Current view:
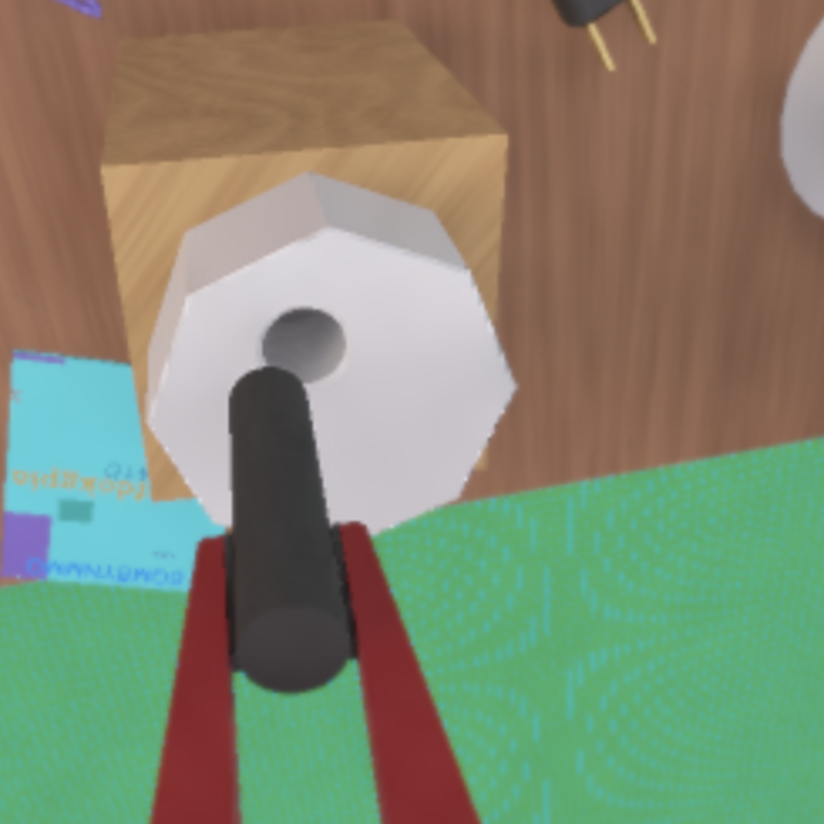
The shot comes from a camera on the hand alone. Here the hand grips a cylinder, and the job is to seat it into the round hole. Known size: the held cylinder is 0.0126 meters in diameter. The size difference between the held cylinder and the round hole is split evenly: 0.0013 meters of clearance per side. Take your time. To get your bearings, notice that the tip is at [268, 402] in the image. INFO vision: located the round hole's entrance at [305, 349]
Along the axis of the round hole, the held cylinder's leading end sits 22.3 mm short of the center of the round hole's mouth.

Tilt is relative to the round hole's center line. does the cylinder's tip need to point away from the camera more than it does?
no

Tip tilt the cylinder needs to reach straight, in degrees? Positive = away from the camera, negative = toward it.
-3°

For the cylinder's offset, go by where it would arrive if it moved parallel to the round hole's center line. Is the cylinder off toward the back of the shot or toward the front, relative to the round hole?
Toward the front

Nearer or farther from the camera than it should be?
nearer

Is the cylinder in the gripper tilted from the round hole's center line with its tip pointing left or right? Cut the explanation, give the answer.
Right

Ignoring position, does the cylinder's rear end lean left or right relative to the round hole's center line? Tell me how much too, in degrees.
2° left

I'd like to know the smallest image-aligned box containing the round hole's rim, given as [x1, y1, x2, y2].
[262, 310, 346, 386]

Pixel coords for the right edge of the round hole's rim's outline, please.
[346, 340]

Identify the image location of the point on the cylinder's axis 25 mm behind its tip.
[276, 486]

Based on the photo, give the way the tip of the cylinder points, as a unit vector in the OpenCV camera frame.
[-0.06, -0.52, 0.85]

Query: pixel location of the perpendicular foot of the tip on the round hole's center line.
[321, 413]

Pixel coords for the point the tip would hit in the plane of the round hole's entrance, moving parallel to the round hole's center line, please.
[257, 339]
